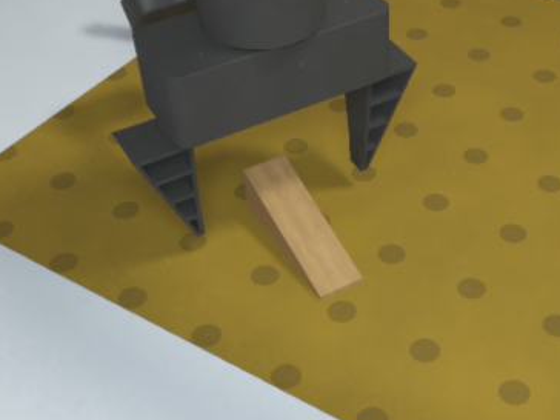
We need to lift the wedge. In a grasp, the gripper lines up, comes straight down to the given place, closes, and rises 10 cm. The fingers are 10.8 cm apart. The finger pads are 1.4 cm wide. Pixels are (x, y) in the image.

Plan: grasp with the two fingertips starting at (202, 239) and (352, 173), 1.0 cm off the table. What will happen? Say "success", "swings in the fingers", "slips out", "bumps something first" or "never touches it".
success
